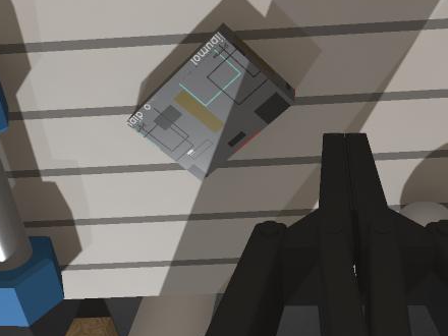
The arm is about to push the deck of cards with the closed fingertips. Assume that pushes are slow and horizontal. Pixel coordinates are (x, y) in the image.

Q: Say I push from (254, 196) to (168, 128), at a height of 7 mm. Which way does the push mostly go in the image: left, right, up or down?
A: left

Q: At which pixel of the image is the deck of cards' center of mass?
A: (211, 106)

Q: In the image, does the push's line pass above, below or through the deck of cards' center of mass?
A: Below it

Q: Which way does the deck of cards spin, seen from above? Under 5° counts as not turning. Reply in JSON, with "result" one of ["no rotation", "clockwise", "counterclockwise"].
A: {"result": "clockwise"}
